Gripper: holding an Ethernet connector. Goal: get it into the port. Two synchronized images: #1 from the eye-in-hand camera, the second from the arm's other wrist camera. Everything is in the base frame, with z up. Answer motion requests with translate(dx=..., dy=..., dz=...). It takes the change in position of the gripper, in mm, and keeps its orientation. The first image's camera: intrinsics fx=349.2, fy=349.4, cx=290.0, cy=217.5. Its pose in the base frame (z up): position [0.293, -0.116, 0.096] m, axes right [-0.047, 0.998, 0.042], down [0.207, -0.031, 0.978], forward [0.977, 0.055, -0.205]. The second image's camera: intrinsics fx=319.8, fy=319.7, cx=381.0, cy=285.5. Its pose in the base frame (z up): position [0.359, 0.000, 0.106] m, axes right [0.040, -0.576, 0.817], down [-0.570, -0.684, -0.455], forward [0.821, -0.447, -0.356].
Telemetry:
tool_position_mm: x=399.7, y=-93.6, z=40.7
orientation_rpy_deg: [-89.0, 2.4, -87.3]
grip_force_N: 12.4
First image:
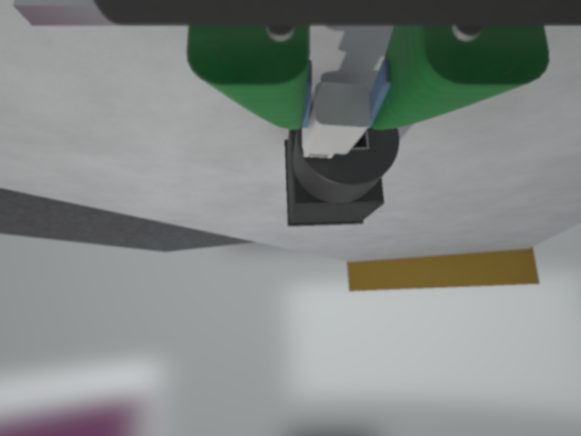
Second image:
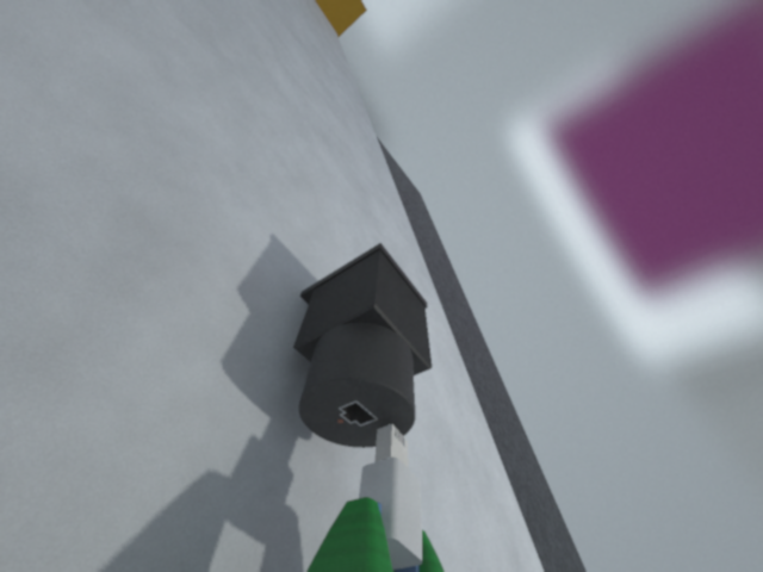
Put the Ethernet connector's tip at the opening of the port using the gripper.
translate(dx=2.0, dy=15.5, dz=-5.0)
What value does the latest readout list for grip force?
12.4 N
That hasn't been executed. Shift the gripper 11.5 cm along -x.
translate(dx=-115.0, dy=0.0, dz=0.0)
